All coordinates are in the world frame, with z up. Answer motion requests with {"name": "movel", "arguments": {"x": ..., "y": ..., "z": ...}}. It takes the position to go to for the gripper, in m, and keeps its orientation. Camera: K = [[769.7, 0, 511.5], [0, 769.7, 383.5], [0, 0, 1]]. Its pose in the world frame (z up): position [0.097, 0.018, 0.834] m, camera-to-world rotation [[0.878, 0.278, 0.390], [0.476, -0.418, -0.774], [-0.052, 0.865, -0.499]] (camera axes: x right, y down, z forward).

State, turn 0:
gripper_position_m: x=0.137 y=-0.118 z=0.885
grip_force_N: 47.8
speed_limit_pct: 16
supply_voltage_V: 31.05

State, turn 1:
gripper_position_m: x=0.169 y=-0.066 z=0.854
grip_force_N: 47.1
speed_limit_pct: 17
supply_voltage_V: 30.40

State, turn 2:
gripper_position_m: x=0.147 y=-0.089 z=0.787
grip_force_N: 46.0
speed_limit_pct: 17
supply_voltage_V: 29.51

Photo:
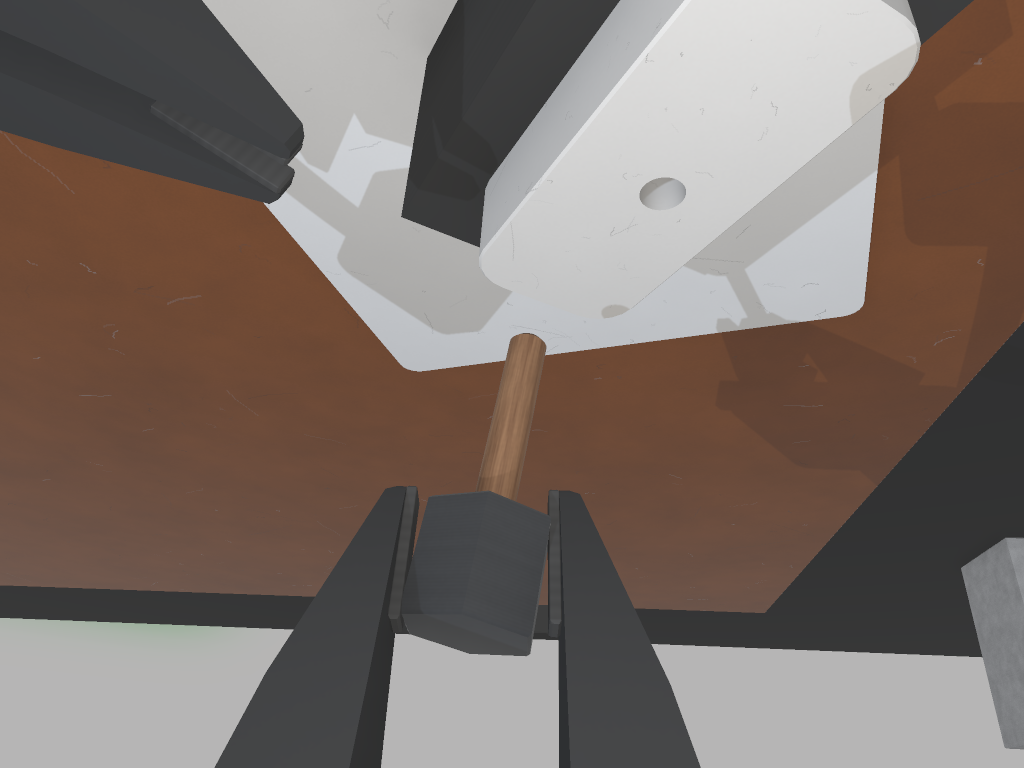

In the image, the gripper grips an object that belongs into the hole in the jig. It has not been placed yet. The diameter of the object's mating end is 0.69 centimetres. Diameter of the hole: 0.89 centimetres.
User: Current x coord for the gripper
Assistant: 0.147
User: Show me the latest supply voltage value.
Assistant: 29.51 V
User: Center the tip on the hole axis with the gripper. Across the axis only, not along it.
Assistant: {"name": "movel", "arguments": {"x": 0.164, "y": -0.069, "z": 0.787}}
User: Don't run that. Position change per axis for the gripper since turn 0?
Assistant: x=0.010 y=0.029 z=-0.098
